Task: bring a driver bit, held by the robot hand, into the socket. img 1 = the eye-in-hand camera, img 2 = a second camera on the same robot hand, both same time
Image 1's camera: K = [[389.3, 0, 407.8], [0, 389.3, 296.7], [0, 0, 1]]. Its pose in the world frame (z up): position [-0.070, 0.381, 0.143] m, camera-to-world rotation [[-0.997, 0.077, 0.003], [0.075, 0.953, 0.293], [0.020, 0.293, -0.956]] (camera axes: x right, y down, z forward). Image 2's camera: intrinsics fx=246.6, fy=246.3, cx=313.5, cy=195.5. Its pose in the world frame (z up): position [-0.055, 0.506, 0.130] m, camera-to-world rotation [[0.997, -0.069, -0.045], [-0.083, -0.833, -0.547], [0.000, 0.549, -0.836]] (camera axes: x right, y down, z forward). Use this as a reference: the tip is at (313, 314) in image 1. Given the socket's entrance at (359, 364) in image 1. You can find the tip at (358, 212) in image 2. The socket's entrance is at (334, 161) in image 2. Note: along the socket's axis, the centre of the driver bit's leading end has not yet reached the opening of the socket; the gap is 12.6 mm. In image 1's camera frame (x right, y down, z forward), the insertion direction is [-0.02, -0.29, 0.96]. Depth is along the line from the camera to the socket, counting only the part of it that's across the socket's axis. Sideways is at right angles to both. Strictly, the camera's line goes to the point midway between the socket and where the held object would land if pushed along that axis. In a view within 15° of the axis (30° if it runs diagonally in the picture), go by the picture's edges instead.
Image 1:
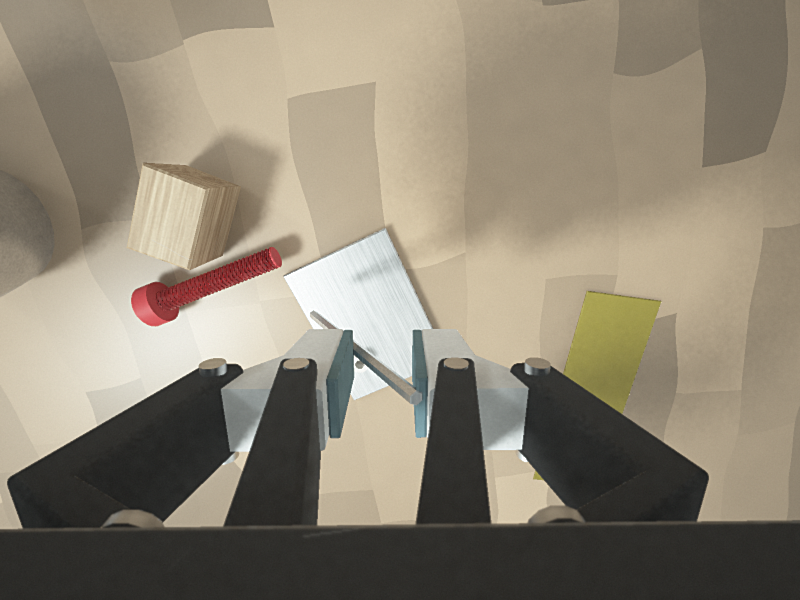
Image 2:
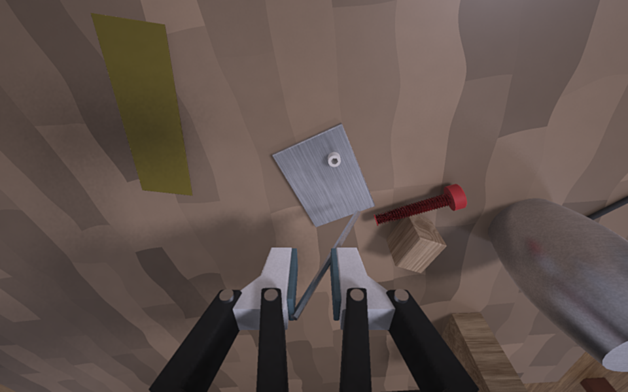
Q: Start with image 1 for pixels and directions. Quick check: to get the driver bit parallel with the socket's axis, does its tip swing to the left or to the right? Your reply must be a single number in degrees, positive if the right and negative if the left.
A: +25
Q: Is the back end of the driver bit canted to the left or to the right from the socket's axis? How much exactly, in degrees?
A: 25° right
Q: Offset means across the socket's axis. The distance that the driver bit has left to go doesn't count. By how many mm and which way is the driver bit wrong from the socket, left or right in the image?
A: 21 mm left
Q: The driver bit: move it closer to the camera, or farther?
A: Farther
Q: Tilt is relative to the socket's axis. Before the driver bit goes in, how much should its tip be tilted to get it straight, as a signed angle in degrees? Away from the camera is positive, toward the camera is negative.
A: -15°
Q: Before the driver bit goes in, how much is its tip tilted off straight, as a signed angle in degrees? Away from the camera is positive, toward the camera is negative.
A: +15°
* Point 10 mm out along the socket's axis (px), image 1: (356, 377)
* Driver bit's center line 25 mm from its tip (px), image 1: (339, 335)
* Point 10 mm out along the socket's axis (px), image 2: (335, 169)
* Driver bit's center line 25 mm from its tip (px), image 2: (339, 242)
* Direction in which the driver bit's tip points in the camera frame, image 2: [0.48, -0.53, 0.70]
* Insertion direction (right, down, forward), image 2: [0.00, -0.55, 0.84]
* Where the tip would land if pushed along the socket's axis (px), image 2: (354, 199)
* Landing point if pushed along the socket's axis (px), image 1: (320, 302)
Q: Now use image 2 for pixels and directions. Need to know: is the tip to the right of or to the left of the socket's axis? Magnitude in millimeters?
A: 7 mm right
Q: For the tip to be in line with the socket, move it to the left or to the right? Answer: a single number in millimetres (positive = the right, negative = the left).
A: -7
